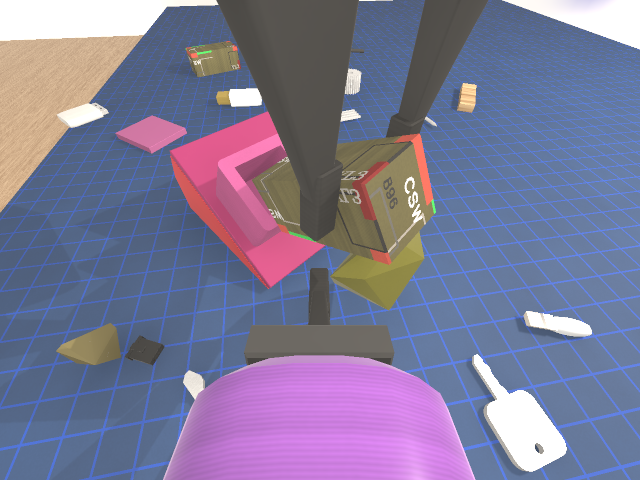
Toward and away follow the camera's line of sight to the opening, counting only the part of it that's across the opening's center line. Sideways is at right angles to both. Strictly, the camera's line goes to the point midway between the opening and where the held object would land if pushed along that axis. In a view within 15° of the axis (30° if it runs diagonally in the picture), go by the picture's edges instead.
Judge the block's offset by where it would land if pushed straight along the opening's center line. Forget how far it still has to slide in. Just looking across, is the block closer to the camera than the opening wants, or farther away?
closer
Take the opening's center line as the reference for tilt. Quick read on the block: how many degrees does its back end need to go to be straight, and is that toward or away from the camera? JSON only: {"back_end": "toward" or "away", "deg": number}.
{"back_end": "away", "deg": 13}
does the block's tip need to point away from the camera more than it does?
no
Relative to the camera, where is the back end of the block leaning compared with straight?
Toward the camera
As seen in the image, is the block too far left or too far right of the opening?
Too far right
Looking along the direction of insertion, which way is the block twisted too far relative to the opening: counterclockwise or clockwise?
counterclockwise
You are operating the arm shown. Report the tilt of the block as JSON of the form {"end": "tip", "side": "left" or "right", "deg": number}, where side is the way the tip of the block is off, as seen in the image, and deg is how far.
{"end": "tip", "side": "left", "deg": 27}
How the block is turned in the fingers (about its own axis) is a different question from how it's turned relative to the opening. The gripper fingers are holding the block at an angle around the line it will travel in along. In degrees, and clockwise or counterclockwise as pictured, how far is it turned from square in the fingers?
7 degrees, counterclockwise
